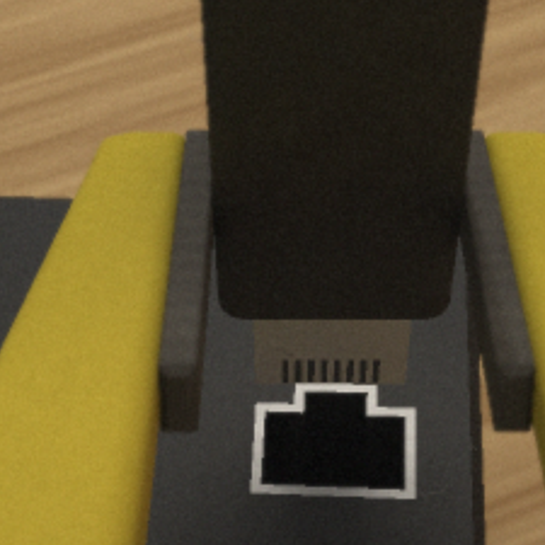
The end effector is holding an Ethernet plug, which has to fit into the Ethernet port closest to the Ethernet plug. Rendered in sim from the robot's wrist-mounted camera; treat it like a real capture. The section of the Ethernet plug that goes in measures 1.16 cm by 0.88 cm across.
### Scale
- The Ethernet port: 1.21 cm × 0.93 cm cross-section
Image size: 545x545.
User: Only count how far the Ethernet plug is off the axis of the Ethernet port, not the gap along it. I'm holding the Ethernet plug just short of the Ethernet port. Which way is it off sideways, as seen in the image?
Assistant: Left.

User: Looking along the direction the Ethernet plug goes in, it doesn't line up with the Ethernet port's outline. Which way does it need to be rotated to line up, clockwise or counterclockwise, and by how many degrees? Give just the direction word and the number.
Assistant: clockwise 2.4

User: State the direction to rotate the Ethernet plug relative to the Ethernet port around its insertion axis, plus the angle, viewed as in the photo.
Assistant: clockwise, 2.4°

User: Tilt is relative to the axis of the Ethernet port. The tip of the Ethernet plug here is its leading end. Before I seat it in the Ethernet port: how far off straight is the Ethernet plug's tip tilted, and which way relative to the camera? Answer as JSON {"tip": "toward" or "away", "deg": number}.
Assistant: {"tip": "away", "deg": 2.8}
